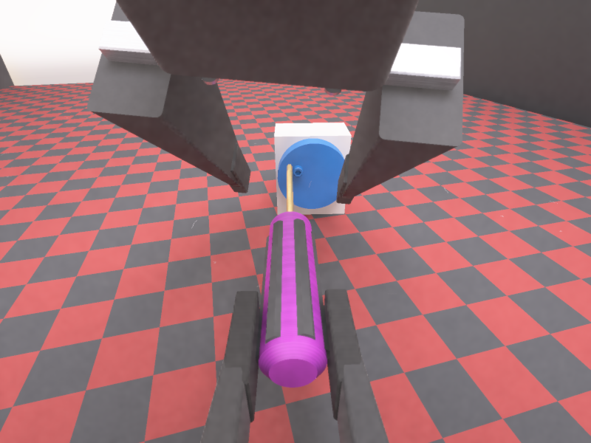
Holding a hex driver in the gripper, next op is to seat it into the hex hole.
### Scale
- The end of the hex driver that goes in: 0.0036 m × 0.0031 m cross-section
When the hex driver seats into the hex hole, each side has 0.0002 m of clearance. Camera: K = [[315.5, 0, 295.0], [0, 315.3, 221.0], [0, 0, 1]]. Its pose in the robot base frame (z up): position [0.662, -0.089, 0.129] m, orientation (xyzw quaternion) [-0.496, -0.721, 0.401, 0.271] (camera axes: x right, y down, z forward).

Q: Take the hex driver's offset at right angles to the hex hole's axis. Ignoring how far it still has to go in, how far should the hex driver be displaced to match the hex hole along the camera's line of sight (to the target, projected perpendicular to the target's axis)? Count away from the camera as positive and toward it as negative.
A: +5 mm
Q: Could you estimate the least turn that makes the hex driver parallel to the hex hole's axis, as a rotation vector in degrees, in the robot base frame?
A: [0, 0, 0]
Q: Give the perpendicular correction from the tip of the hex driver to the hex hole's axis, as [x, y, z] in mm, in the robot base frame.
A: [-2.2, 5.4, -5.1]
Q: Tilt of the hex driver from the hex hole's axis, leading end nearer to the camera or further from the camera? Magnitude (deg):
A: 0 degrees
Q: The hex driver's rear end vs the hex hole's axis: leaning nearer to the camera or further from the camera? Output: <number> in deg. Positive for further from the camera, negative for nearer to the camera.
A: 0
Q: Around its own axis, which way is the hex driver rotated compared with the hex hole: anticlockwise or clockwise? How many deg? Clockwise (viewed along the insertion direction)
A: Can't tell exactly from this view: somewhere between 41 degrees clockwise and 7 degrees anticlockwise. I'd look again from closer, or from another side.
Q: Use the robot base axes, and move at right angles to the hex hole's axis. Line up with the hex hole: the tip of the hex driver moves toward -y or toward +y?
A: +y
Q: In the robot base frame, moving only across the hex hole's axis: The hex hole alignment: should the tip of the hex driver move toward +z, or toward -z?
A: -z
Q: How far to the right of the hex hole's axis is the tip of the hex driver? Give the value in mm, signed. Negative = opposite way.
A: -6
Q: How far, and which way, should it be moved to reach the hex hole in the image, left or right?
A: 6 mm right
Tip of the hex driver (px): (289, 166)
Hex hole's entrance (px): (298, 172)
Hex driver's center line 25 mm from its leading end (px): (289, 182)
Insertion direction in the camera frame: [-0.02, -0.53, 0.85]
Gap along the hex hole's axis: 1 mm
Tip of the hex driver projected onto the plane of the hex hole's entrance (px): (289, 165)
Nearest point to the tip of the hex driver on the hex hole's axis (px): (298, 173)
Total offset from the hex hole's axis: 8 mm
